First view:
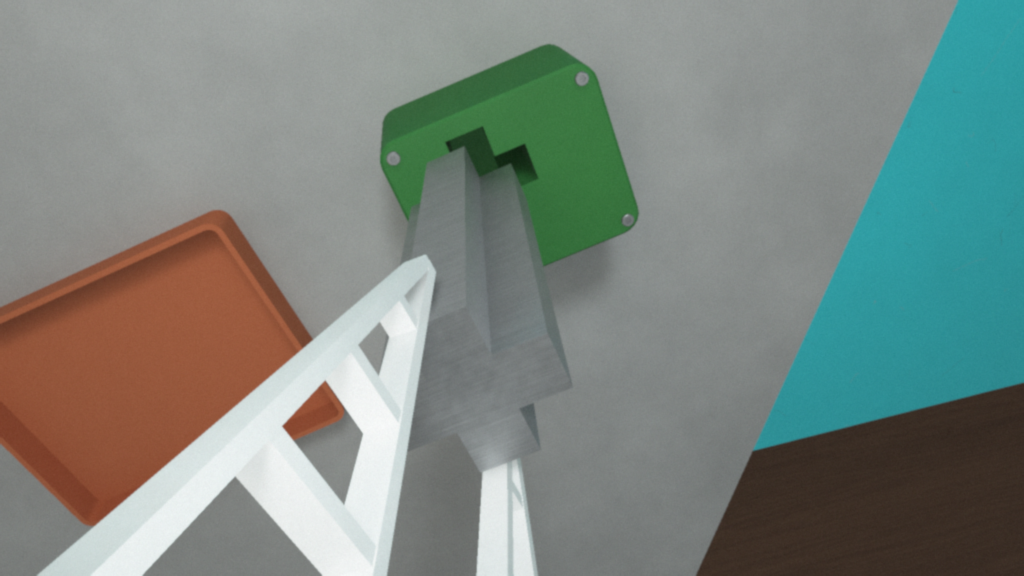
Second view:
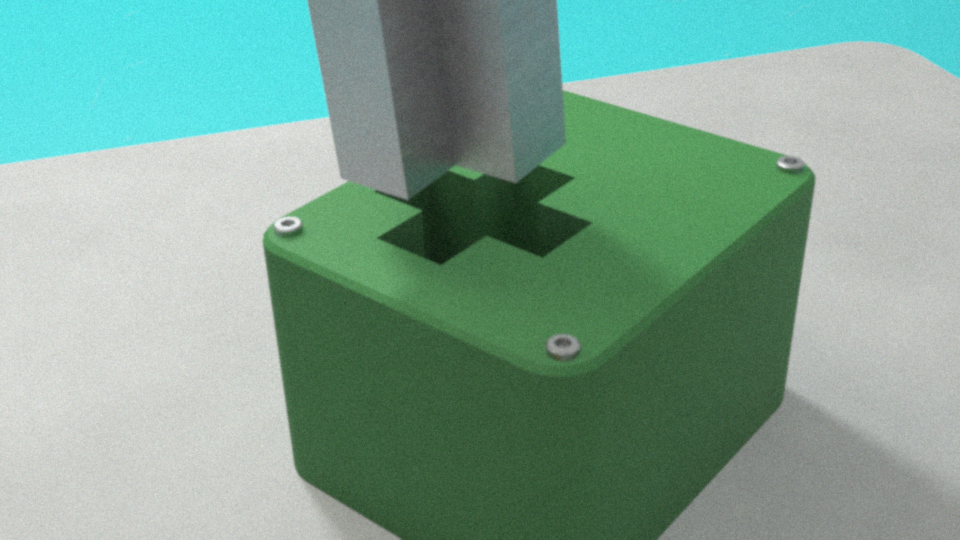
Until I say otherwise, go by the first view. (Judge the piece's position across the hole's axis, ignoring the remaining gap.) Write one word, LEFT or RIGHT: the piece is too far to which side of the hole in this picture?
LEFT

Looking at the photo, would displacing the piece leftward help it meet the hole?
No

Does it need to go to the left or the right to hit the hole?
right

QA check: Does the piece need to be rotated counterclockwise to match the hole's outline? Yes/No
No

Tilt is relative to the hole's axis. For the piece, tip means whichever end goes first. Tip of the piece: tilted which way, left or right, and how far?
5° to the right
